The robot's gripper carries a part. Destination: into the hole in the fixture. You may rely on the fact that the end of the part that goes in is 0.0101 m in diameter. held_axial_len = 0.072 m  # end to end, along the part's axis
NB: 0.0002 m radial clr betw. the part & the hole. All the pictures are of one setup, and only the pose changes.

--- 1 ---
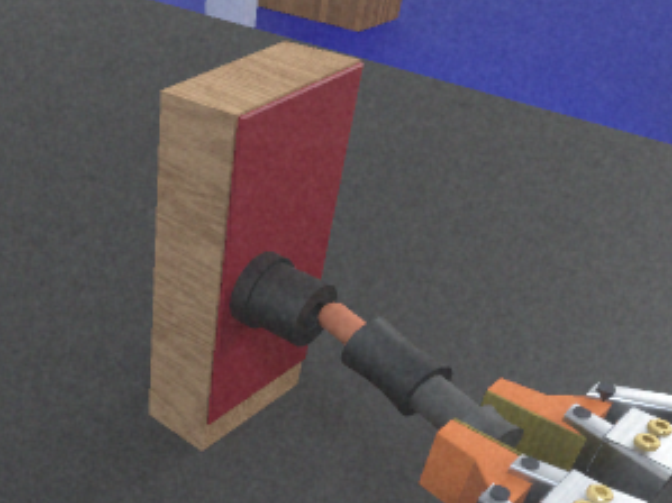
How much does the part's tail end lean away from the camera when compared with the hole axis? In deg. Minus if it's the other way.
-7
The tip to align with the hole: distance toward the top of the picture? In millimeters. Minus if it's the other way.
-3

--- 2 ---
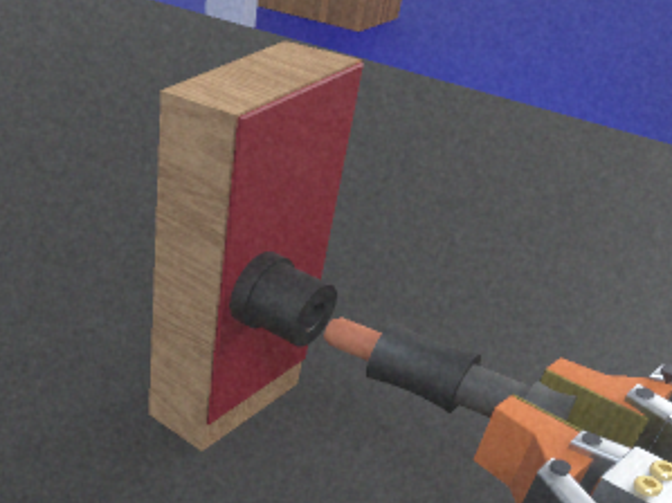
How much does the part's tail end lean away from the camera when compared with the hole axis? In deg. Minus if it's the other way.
5
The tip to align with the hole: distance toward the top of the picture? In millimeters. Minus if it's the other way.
2

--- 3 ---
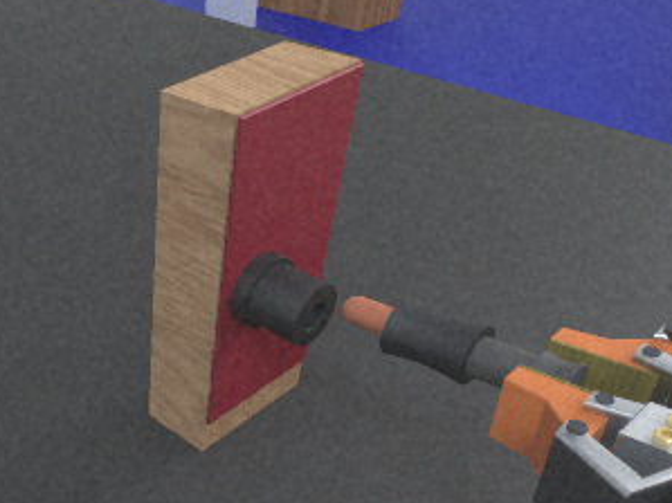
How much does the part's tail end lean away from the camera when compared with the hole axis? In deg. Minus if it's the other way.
-3
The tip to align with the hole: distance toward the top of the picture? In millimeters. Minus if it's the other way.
-8

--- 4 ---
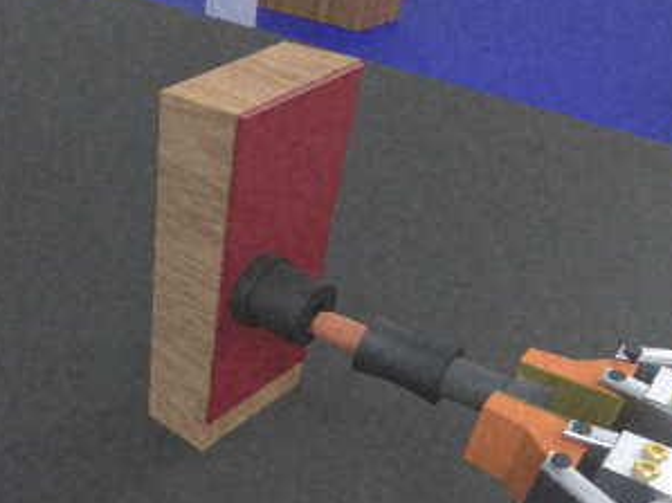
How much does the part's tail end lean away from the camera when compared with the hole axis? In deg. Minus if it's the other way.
5
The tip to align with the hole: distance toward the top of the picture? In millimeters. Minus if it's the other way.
2

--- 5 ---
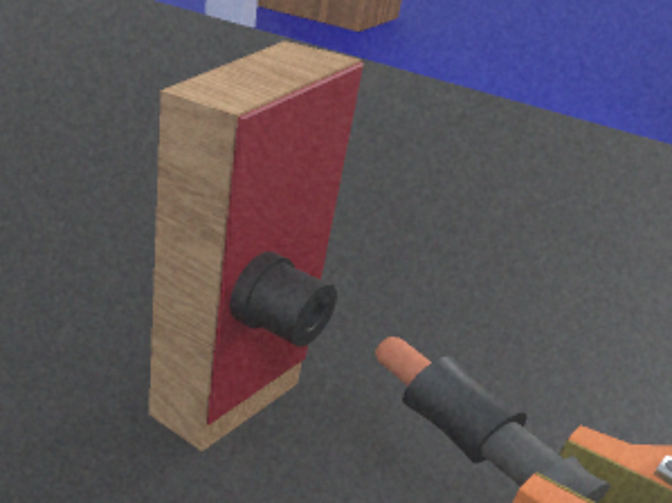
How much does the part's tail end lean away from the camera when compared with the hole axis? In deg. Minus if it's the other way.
-6
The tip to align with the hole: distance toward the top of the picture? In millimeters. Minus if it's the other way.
-1

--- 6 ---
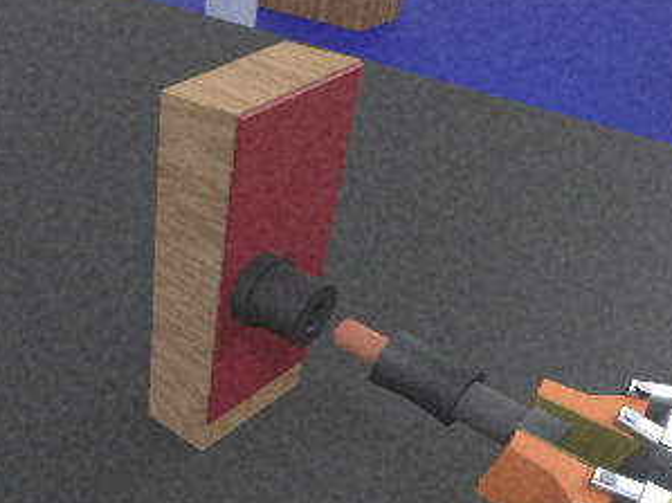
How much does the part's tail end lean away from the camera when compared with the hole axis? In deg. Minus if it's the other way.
3
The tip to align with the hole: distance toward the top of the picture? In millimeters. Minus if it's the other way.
0

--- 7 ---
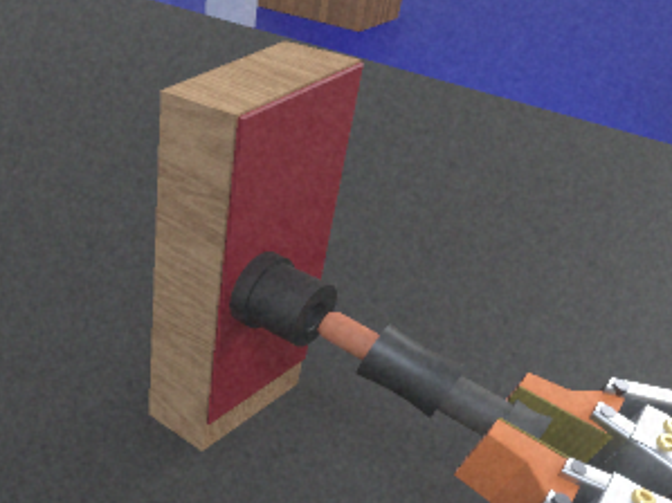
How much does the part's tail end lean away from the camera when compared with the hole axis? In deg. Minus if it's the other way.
15
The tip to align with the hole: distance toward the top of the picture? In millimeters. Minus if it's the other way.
0

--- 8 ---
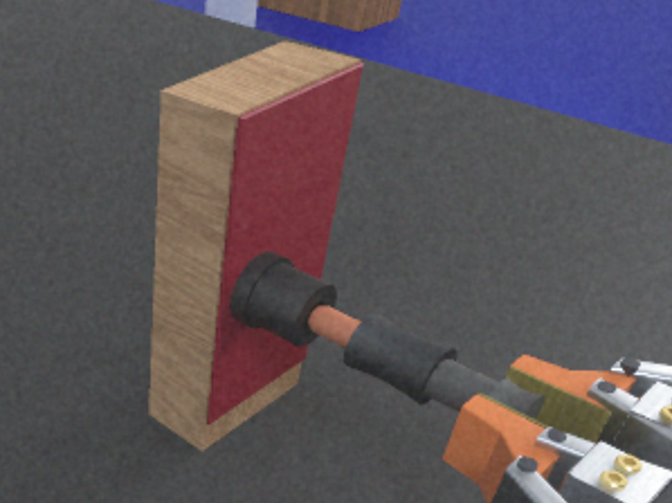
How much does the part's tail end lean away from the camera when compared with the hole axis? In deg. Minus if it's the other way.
0
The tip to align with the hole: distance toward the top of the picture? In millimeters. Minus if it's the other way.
0
